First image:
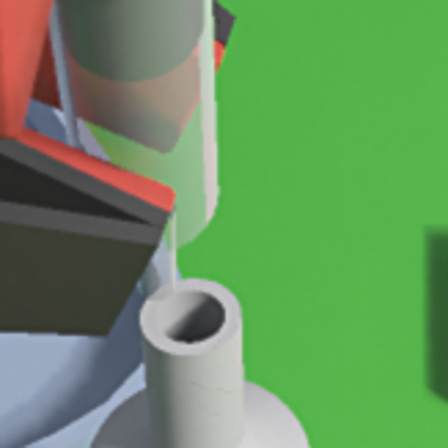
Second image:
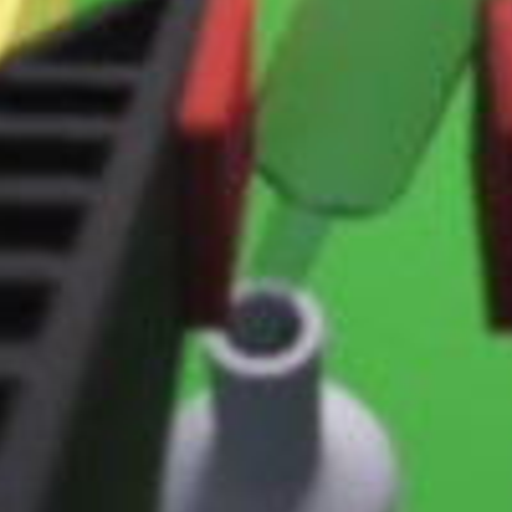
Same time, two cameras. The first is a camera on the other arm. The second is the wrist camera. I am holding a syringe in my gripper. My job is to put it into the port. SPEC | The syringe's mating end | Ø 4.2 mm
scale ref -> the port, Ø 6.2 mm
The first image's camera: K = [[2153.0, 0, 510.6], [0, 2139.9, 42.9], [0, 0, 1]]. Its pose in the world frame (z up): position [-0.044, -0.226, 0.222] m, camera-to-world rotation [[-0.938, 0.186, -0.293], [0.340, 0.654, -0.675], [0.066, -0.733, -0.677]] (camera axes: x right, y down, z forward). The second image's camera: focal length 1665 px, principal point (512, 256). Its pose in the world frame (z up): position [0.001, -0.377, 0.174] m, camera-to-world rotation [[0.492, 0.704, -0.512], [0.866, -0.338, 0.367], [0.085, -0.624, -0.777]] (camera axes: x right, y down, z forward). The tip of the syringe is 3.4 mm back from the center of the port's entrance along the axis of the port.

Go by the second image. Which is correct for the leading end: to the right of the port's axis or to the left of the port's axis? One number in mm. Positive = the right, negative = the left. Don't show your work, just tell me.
-0.8

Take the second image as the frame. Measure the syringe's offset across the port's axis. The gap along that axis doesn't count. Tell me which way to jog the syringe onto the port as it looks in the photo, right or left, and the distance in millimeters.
Right, 0.8 millimeters

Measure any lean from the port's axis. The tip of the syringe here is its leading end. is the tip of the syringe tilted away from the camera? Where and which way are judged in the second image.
no

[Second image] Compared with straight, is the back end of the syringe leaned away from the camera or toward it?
Away from the camera

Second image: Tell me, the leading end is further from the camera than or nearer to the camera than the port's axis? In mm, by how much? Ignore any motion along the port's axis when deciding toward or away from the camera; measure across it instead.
3.0 mm nearer

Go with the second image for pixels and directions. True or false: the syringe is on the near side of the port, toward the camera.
True

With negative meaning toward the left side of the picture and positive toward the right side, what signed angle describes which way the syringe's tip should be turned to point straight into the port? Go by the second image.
+17°

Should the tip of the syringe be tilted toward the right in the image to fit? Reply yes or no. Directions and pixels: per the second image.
yes
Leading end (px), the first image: (156, 283)
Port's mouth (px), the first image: (190, 316)
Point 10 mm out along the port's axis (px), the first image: (186, 241)
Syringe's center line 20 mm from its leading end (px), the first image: (147, 184)
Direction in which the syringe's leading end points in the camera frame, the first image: [-0.10, 0.50, 0.86]
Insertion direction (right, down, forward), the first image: [-0.07, 0.73, 0.68]
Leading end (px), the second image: (252, 331)
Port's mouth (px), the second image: (263, 325)
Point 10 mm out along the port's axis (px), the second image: (258, 241)
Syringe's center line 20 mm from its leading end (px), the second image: (334, 138)
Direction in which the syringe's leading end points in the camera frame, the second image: [-0.37, 0.65, 0.67]
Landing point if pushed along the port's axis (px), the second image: (254, 358)
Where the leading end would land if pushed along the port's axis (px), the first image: (158, 307)
